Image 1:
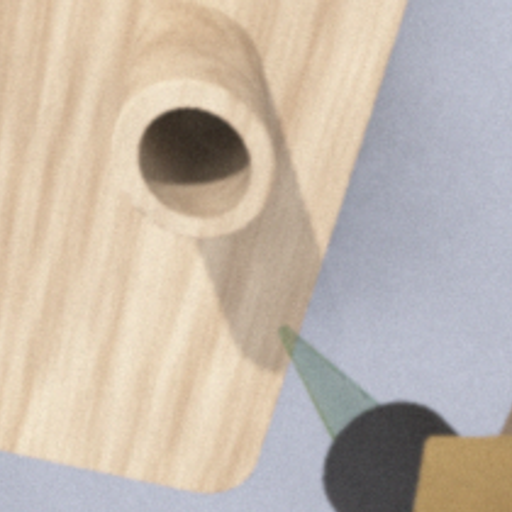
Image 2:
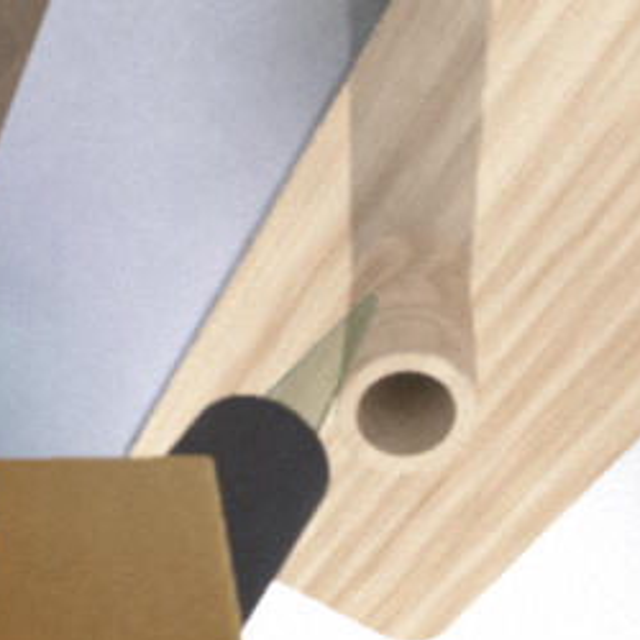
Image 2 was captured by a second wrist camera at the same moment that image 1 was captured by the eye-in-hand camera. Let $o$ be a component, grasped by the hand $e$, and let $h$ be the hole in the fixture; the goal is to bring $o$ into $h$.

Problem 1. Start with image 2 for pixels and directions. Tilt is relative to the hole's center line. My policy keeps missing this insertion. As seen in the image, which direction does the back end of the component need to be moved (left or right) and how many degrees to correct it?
Right, 15 degrees
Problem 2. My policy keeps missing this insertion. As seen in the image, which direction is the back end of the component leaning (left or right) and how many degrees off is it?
Left, 15 degrees
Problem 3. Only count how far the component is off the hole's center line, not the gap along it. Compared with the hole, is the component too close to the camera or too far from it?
Too close
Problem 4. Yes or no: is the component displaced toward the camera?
Yes
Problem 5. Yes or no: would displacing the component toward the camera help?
No
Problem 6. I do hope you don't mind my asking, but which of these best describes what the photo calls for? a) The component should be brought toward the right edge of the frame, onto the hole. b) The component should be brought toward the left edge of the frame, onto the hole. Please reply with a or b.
a
